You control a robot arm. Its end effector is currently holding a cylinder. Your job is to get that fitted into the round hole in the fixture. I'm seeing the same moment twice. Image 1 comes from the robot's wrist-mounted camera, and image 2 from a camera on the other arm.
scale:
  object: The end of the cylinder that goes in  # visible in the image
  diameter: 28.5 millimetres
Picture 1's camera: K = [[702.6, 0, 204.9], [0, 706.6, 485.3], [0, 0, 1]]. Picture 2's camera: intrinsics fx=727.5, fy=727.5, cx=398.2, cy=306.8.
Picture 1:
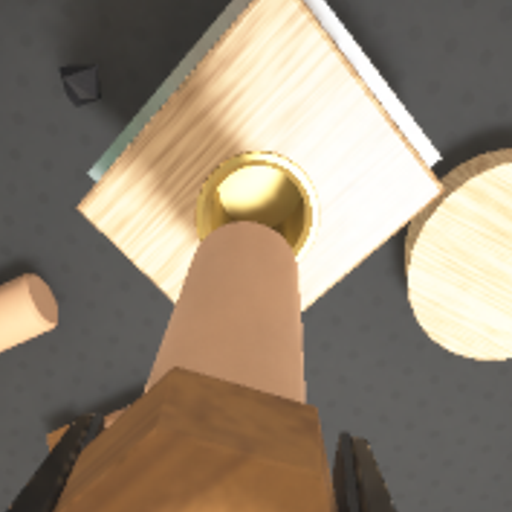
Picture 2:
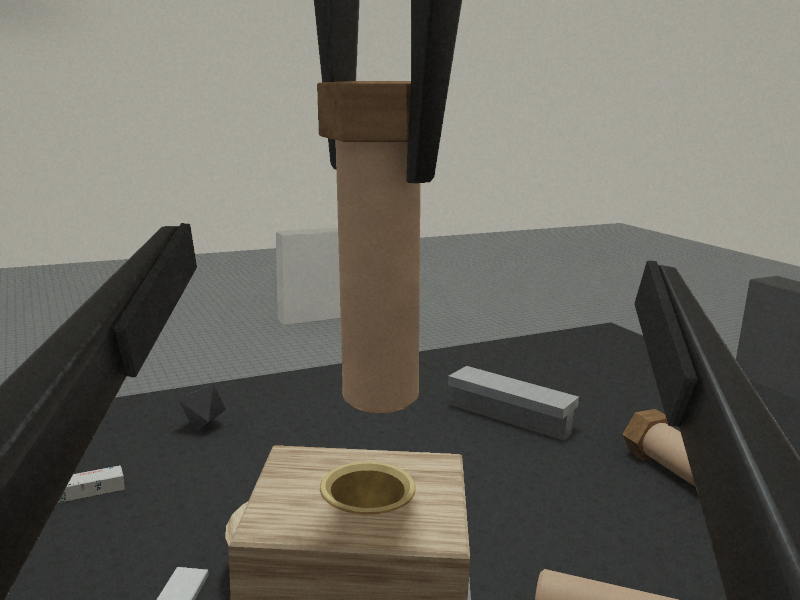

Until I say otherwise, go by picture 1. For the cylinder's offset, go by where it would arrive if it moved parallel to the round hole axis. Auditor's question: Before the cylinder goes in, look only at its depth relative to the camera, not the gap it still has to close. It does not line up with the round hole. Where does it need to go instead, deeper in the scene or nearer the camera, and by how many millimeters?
Nearer the camera, 4.0 mm
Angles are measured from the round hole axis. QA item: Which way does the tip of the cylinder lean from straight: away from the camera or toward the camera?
The tip leans 2° away from the camera.
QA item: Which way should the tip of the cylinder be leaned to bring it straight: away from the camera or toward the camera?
The tip should be leaned 2° toward the camera.
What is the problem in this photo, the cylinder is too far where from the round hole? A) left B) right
A
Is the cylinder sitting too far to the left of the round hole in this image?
Yes
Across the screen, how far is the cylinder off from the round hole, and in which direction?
1.7 mm to the left
